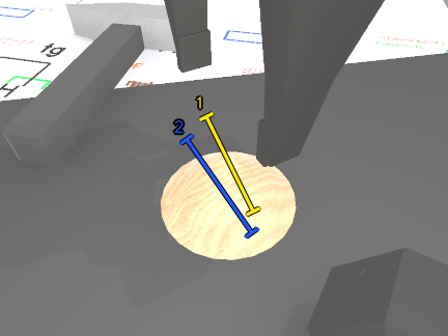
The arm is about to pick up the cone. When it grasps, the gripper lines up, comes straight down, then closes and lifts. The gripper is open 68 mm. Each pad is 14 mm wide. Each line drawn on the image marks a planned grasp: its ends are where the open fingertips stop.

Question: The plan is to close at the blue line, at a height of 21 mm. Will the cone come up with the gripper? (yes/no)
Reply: no
